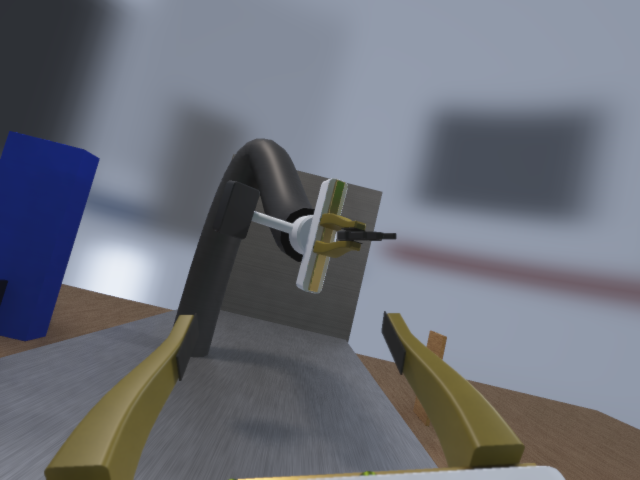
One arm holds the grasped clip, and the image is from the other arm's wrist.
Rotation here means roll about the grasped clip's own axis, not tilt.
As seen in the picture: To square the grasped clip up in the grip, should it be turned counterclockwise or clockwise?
clockwise
